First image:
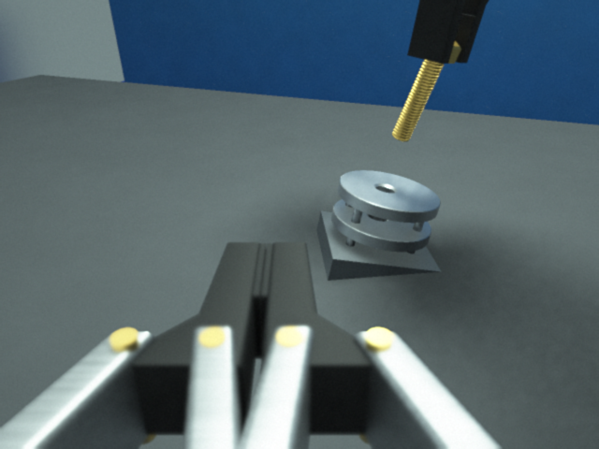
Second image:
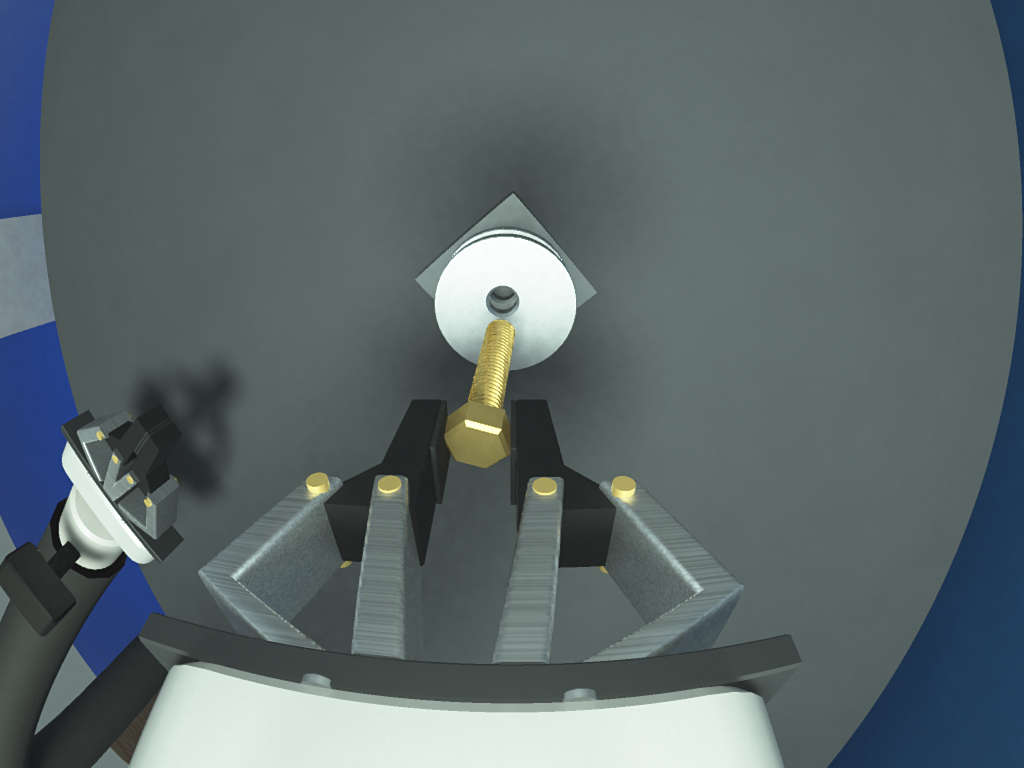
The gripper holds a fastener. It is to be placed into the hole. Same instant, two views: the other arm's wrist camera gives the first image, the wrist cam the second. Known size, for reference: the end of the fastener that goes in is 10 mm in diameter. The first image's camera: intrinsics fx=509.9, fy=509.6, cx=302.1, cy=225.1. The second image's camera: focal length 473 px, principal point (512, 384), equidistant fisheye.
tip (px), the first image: (400, 137)
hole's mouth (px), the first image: (385, 188)
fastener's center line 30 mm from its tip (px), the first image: (424, 84)
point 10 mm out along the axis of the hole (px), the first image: (390, 171)
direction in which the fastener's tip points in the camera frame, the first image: [-0.27, 0.76, 0.59]
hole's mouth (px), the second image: (502, 301)
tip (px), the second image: (500, 331)
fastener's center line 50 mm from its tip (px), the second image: (477, 440)
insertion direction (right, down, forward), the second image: [0.00, -0.47, 0.88]
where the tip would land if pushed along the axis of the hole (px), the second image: (502, 303)
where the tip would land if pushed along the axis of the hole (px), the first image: (386, 188)
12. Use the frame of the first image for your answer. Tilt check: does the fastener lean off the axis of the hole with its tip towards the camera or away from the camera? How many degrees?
away, 9.9°
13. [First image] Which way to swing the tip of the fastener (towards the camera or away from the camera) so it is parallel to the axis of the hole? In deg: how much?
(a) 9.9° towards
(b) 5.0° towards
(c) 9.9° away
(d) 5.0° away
a
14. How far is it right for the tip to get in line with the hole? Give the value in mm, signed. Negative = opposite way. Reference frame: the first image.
-0.7
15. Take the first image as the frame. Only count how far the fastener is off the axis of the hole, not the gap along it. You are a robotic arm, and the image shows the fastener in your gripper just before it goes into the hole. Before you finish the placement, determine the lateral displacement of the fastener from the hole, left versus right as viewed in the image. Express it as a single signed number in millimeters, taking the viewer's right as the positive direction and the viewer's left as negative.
+0.7 mm
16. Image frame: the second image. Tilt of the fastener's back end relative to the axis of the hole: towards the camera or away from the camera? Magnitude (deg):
away, 12.2°
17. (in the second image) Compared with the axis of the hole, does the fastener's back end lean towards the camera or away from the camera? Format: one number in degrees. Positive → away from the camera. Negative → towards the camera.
12.2
